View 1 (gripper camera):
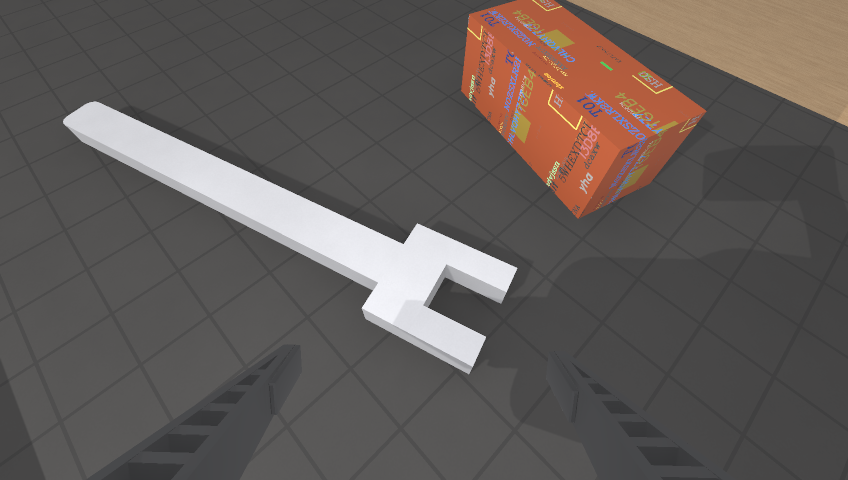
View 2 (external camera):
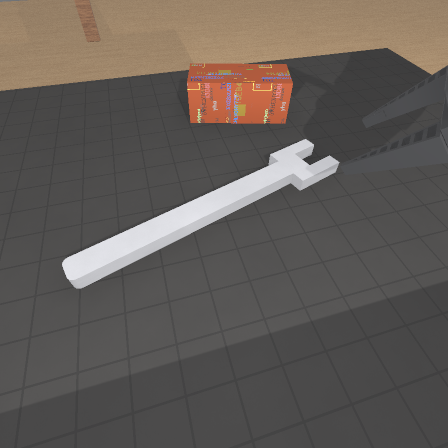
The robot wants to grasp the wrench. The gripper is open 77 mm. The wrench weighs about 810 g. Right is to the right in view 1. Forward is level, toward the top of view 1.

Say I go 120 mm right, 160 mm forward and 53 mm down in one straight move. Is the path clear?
No
